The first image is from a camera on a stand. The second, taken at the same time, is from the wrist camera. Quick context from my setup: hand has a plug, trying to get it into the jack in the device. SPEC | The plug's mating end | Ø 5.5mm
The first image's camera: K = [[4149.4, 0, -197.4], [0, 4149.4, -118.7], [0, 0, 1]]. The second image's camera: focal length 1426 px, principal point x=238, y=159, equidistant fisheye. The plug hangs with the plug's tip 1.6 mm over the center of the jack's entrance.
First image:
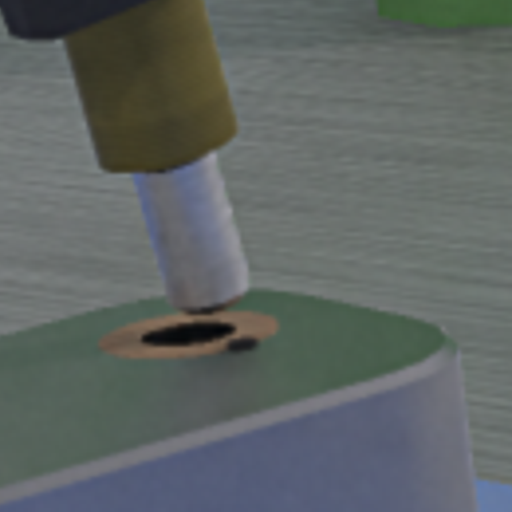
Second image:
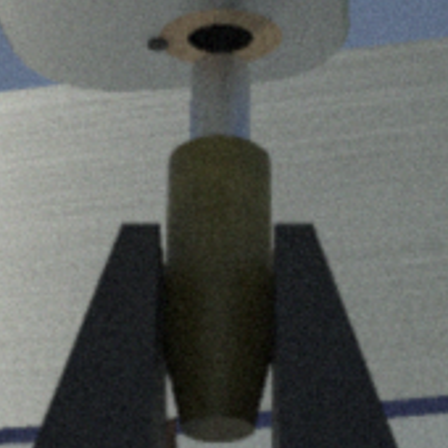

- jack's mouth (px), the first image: x=188, y=334
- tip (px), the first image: x=213, y=303
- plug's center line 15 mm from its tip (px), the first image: x=151, y=87
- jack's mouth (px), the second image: x=220, y=38
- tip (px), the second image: x=220, y=63
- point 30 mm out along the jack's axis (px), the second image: x=227, y=352
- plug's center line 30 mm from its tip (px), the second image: x=218, y=357
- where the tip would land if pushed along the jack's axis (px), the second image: x=220, y=47
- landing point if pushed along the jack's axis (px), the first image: x=216, y=328
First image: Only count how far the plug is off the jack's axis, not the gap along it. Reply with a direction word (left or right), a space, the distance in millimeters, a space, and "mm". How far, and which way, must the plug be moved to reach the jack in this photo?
left 1.8 mm
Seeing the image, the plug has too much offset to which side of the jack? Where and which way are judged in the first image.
The right
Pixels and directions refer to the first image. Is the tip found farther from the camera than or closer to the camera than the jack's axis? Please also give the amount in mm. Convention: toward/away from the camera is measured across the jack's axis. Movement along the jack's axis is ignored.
farther, 0.9 mm
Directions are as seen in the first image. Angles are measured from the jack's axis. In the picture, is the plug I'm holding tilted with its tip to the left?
No
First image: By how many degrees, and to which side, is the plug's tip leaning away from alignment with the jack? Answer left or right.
8 degrees, right
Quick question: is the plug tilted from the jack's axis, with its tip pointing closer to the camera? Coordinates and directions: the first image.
no
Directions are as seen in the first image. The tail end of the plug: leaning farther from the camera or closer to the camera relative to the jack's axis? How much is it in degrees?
closer, 6°
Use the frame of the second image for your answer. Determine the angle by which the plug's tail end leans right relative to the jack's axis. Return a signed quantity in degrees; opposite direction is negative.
-1
